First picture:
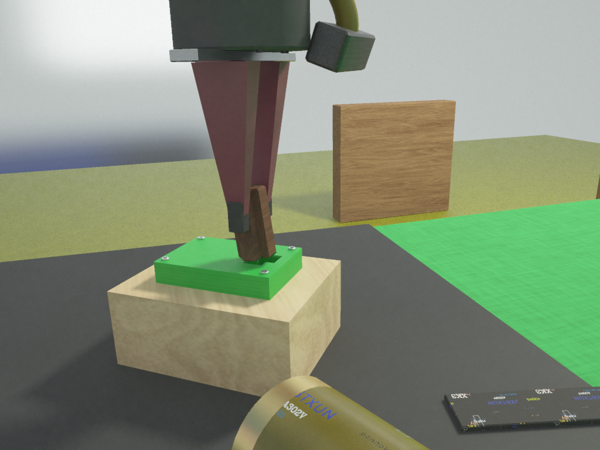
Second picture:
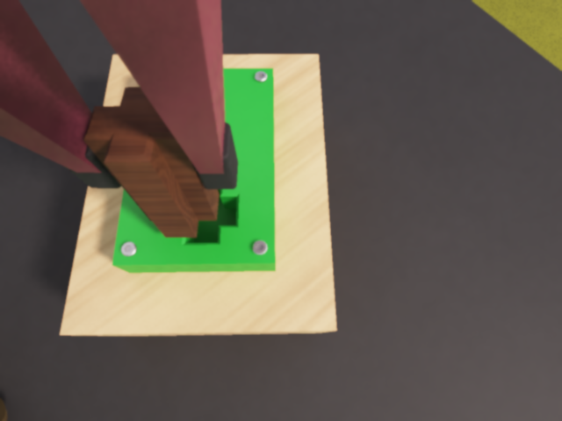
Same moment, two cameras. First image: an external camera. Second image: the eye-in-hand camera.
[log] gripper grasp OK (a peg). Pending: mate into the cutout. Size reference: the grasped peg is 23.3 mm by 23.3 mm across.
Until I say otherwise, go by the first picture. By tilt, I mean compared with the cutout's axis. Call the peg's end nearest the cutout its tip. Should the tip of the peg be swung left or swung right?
It should be swung left.

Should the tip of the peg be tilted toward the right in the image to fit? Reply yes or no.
no

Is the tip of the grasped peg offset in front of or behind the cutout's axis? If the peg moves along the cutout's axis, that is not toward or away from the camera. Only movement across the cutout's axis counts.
In front

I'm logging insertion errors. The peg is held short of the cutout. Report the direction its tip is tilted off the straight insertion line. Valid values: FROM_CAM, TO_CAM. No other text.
TO_CAM

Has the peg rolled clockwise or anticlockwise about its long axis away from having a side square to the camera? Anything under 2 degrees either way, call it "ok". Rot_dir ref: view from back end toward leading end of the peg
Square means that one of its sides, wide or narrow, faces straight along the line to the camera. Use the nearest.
Clockwise
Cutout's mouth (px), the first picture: [260, 257]
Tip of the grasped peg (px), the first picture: [257, 255]
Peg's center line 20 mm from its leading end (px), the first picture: [252, 227]
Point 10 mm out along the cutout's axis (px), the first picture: [260, 243]
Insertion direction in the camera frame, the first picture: [0.02, 0.95, 0.30]
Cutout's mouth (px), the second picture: [203, 210]
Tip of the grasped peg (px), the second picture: [186, 208]
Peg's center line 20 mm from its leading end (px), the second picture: [169, 179]
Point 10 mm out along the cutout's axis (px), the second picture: [197, 200]
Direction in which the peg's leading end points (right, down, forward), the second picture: [0.02, 0.45, 0.89]
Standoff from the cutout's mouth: 3.3 mm
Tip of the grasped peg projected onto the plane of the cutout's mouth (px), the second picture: [188, 211]
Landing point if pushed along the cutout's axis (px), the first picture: [258, 260]

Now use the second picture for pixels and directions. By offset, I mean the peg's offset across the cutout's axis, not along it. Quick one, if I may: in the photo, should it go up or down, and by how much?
Up, 0.7 mm

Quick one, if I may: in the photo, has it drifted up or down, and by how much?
Down, 0.7 mm
